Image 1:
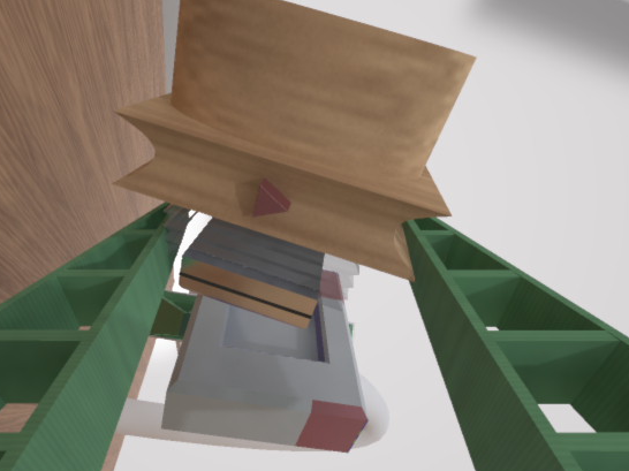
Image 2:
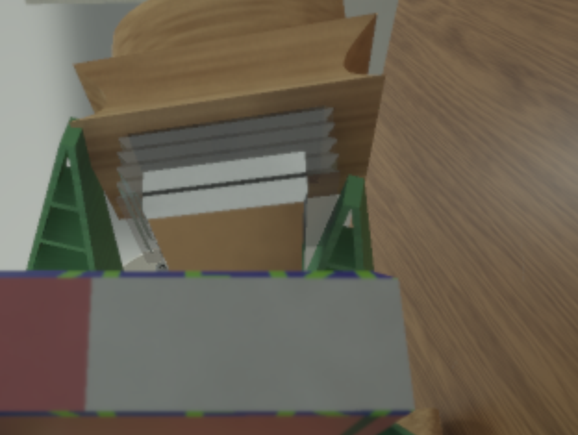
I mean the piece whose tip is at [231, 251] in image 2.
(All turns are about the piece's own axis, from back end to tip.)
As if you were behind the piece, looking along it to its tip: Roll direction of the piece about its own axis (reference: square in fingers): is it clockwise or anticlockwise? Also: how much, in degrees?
11 degrees clockwise
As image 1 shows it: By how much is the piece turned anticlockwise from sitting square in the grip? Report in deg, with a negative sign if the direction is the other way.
-11
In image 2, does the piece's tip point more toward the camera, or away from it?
toward
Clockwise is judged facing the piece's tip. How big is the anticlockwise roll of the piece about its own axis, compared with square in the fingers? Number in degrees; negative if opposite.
11
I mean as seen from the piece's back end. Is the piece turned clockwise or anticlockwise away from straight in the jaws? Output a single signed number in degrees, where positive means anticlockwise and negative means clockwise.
-11
